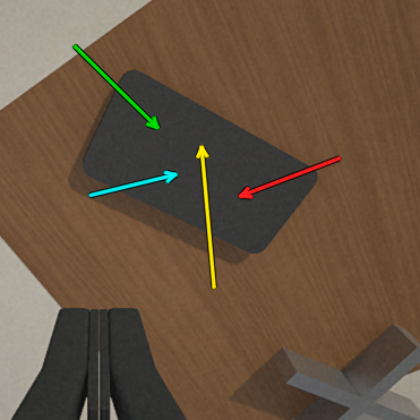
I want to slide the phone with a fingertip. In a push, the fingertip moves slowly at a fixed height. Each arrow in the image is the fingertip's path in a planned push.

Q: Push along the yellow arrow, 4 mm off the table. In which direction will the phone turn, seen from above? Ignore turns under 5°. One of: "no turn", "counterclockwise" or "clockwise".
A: counterclockwise
